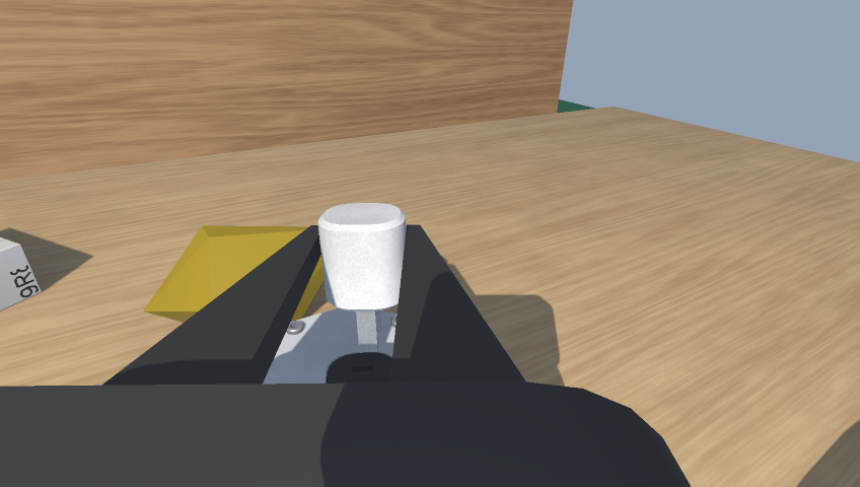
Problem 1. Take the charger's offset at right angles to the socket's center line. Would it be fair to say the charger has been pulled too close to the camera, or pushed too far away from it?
pushed
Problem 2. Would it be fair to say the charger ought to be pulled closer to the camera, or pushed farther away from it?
pulled
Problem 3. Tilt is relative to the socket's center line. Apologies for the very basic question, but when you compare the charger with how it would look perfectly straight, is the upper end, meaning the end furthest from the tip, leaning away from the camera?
Yes
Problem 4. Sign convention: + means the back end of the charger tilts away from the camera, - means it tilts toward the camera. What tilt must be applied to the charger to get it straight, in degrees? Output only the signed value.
-4
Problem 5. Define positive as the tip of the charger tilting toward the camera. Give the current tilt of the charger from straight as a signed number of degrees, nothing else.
4
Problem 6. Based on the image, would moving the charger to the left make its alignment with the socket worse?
No
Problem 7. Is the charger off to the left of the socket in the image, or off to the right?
It's off to the right.
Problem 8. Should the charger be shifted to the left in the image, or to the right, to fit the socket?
It should be shifted to the left.
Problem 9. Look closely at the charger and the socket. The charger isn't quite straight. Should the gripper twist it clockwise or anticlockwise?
anticlockwise
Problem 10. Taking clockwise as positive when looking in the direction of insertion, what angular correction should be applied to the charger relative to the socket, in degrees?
-7°
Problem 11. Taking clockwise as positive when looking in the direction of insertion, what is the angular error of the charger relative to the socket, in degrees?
7°
